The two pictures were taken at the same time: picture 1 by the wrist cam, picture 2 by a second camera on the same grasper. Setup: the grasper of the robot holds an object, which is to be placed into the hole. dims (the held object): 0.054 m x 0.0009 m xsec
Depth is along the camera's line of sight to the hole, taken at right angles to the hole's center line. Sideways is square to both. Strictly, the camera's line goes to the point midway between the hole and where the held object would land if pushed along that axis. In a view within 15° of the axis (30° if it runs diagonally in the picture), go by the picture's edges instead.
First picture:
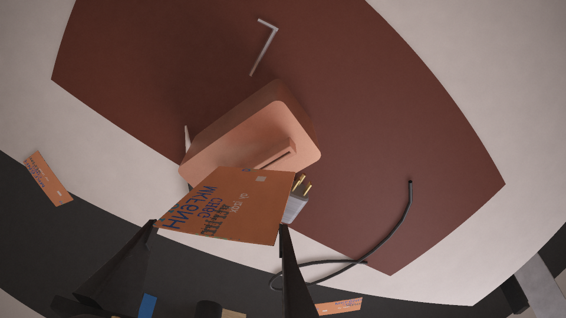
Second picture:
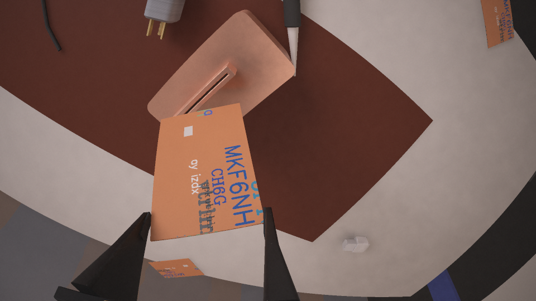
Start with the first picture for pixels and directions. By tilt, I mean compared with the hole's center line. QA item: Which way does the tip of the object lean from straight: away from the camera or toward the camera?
The tip leans 15° away from the camera.
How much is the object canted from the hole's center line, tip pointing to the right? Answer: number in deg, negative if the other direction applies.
11
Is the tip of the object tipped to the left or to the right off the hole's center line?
Right
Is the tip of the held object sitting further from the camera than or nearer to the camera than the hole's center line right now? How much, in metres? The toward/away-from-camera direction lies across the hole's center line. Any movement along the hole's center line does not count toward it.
Nearer, 0.0052 m
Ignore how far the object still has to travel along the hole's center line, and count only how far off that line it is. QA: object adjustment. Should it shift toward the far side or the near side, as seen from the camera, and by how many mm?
Far side, 5.2 mm
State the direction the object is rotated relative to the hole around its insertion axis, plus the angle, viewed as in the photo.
clockwise, 35°
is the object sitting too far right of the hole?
no
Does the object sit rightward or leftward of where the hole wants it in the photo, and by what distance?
Leftward, 1.2 mm
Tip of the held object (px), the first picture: (256, 169)
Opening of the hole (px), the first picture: (257, 171)
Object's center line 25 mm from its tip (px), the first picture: (246, 182)
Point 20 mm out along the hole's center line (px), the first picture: (256, 188)
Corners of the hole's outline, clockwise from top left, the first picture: (229, 186), (287, 152), (289, 153), (230, 188)
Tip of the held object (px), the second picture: (199, 111)
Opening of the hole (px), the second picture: (198, 100)
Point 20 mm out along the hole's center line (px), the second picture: (191, 113)
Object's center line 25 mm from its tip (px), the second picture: (200, 137)
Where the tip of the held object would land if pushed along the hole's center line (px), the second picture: (201, 107)
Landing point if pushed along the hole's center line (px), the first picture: (256, 165)
